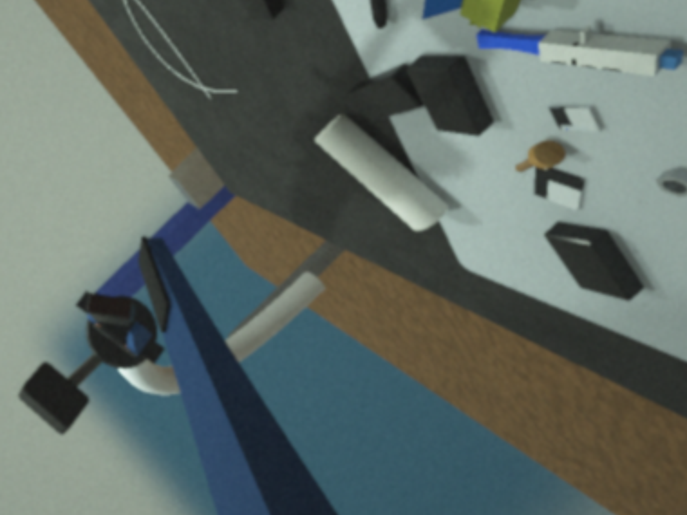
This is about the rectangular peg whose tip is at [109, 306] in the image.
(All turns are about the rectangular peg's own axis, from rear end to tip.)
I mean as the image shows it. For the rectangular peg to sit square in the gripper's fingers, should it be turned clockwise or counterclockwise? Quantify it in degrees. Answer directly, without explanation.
27.6 degrees clockwise

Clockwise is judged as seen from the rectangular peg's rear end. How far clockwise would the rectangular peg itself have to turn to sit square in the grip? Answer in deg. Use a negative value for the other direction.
-27.6

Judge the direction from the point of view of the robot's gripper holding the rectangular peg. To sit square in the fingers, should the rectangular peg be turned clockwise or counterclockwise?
Counterclockwise

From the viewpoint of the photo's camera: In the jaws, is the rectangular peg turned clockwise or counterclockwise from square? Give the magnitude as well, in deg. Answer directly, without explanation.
27.6 degrees counterclockwise
